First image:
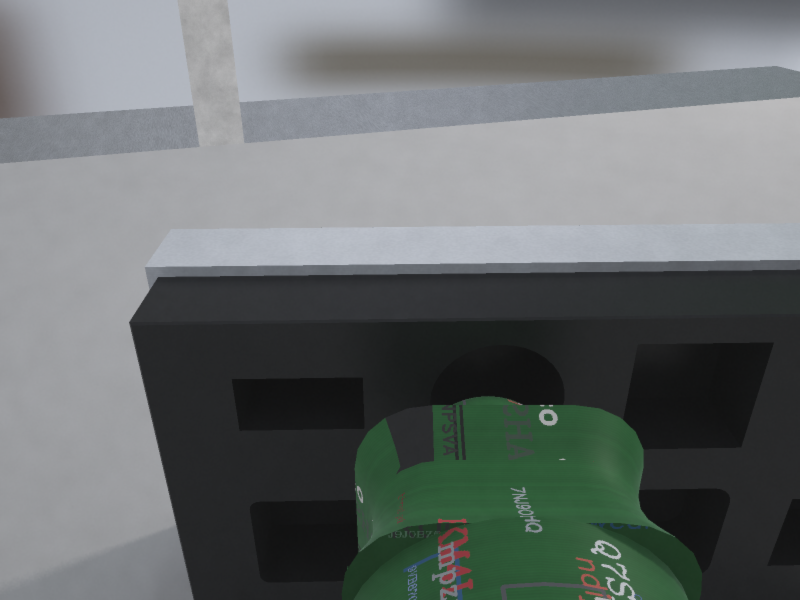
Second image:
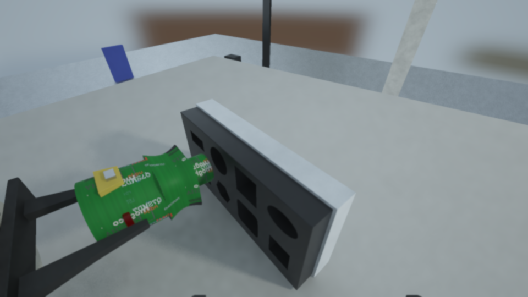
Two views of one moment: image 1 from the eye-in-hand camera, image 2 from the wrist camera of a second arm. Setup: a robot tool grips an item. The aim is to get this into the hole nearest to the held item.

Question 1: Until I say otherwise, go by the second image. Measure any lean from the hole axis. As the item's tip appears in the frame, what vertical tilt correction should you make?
Tip tilted up
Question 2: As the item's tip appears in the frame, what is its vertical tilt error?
Tip tilted down
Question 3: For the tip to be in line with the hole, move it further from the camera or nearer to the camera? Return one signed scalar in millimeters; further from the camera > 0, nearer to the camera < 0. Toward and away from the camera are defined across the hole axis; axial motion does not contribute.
-5.2
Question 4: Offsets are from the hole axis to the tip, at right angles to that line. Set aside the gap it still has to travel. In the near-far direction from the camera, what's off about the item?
It's too far from the camera.
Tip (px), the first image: [484, 448]
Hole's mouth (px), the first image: [497, 401]
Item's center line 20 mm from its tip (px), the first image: [496, 523]
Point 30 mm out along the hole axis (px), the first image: [522, 511]
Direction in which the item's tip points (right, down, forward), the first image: [0.00, -0.45, 0.89]
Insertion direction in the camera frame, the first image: [-0.03, -0.49, 0.87]
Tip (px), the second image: [207, 166]
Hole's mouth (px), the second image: [218, 161]
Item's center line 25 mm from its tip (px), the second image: [179, 178]
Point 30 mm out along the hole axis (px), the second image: [186, 176]
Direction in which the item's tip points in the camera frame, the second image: [0.77, -0.34, 0.54]
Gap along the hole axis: 9.9 mm
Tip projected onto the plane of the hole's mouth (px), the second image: [216, 162]
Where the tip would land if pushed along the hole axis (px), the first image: [478, 416]
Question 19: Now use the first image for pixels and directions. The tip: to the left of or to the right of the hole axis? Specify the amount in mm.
4.4 mm left
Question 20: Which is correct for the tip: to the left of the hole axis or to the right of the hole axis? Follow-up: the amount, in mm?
4.4 mm left
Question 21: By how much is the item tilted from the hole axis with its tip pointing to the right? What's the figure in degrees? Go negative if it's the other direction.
1
